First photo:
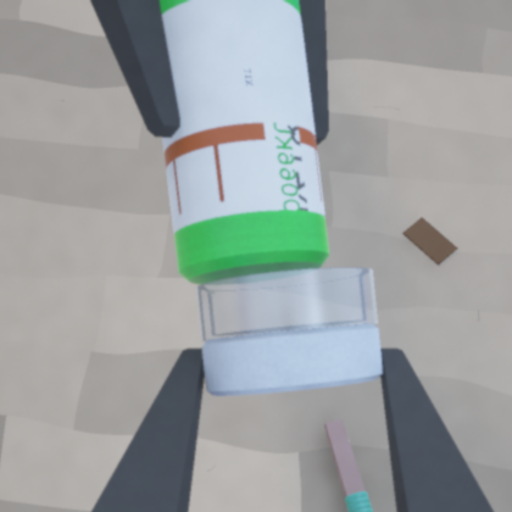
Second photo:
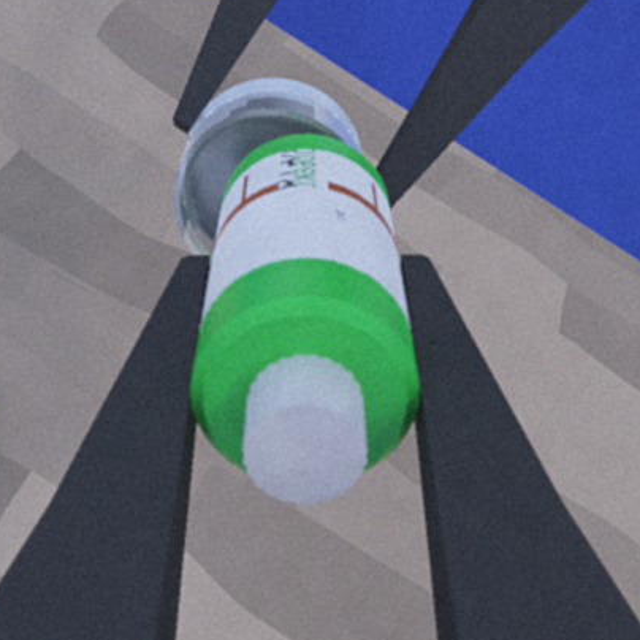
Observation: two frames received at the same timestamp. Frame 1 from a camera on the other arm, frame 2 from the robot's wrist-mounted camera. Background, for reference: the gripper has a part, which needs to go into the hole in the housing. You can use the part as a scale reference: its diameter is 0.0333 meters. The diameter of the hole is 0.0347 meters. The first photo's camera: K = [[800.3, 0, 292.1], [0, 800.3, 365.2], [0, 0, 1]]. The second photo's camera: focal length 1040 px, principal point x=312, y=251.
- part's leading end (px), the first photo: x=255, y=273
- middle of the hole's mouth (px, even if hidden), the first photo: x=284, y=279
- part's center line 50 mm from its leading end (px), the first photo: x=228, y=49
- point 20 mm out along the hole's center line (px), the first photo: x=275, y=190
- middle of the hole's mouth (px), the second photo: x=270, y=203
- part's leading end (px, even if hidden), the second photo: x=305, y=208
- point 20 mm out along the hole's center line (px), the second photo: x=267, y=243
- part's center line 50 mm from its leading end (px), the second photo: x=305, y=338
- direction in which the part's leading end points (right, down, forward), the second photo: [0.00, -0.45, 0.89]
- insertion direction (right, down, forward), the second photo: [-0.01, -0.41, 0.91]
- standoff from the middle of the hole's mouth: 1.6 mm
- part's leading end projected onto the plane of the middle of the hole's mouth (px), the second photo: x=305, y=205
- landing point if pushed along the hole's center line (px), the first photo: x=256, y=281
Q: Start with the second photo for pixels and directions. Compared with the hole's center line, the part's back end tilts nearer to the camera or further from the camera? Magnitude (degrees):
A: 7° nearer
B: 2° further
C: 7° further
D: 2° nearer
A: B
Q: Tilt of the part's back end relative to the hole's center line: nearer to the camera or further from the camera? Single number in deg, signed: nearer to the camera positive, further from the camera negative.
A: -2
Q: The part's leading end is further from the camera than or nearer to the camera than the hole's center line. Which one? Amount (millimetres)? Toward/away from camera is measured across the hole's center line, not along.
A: further, 0.2 mm
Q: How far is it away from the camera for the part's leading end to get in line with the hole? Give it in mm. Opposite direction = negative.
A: -0.2
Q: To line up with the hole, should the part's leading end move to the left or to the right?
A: left
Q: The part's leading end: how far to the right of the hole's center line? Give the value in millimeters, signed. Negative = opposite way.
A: 7.1
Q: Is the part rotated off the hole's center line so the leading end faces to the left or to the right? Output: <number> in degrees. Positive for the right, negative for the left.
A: 0
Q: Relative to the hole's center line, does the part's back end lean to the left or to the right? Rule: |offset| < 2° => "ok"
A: ok
